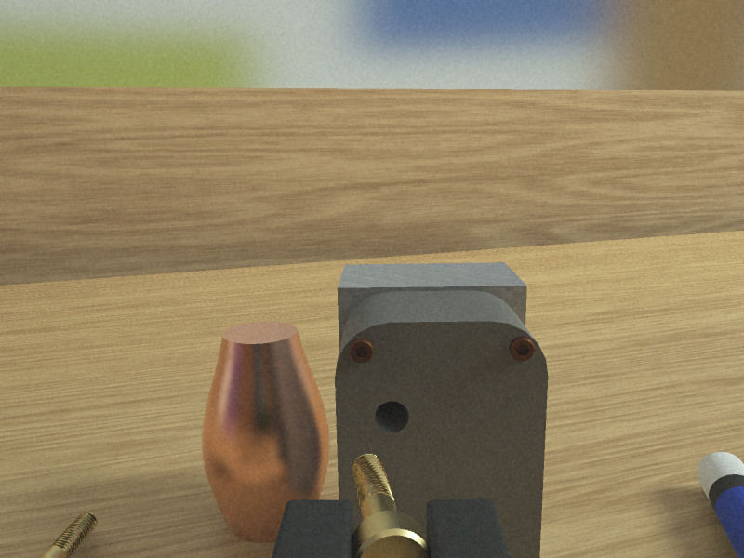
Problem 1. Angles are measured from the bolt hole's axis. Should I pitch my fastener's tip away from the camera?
No.

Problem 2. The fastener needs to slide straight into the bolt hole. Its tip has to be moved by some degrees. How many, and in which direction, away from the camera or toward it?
5 degrees, toward the camera.

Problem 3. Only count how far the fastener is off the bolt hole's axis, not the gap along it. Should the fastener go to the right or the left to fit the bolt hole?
It should go to the right.

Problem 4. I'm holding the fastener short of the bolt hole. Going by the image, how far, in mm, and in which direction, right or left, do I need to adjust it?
4.6 mm, right

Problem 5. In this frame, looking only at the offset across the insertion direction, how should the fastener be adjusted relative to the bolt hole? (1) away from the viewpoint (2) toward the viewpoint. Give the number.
2

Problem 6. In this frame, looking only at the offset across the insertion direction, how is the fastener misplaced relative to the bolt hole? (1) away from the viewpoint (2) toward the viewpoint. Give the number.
1

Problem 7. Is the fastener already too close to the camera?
No

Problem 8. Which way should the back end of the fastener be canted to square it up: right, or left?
It should be canted left.
